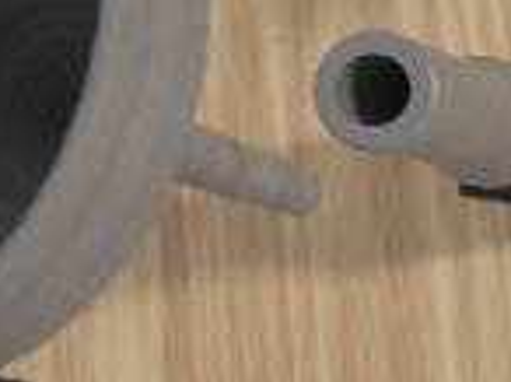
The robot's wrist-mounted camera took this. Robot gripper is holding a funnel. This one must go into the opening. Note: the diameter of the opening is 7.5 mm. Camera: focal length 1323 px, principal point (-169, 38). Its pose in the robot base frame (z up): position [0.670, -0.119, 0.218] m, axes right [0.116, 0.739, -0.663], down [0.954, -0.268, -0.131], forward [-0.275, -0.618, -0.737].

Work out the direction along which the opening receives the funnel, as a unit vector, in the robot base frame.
[0.00, 0.00, -1.00]
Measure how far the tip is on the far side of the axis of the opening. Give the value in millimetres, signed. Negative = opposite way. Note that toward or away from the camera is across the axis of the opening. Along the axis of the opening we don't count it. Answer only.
3
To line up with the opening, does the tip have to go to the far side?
no
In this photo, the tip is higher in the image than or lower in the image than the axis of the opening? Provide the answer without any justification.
lower
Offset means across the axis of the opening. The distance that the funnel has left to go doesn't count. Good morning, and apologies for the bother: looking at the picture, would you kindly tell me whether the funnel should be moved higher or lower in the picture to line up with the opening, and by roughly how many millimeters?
Higher, by 12 mm
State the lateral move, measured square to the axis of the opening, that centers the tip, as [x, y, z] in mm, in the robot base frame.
[-9.1, 7.8, 0.0]
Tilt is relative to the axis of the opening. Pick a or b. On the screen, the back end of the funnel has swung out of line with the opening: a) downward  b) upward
b
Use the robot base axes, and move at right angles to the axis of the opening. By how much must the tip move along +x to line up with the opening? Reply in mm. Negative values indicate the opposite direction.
-9
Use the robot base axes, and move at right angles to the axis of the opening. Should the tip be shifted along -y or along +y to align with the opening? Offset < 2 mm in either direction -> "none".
+y
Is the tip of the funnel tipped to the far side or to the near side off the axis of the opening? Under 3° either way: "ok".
ok
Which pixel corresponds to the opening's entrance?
(372, 90)
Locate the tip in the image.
(297, 192)
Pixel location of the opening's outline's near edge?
(410, 96)
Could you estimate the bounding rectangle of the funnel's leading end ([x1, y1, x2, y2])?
[274, 168, 321, 216]
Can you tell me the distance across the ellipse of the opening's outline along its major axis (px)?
76
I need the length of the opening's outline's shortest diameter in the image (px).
73
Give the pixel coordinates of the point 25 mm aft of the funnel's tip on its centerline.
(181, 151)
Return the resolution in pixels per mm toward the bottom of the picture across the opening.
9.9
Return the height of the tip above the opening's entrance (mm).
5
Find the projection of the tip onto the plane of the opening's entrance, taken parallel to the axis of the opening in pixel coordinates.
(317, 194)
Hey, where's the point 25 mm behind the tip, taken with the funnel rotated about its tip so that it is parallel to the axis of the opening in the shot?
(179, 179)
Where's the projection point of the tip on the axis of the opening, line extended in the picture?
(353, 84)
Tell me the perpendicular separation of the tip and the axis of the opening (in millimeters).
12
